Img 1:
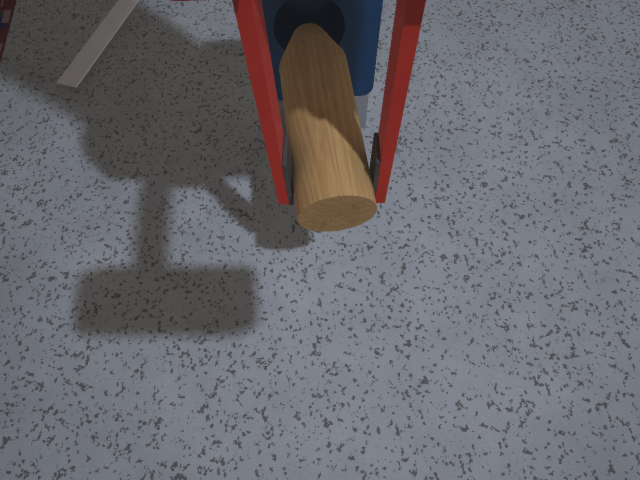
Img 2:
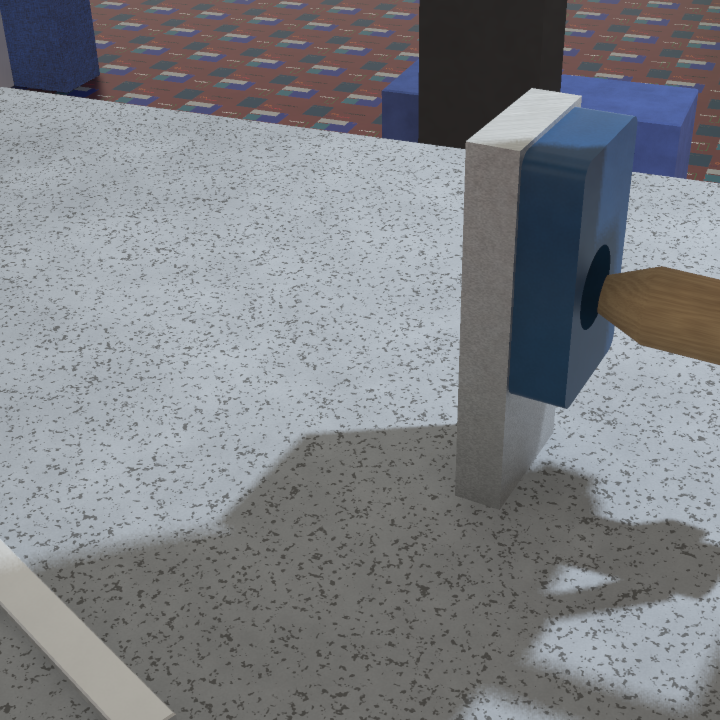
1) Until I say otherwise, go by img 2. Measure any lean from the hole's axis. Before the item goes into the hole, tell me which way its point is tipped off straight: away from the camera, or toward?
Toward
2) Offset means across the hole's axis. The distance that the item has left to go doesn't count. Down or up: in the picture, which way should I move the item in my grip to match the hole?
up
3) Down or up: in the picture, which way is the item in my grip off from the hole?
down
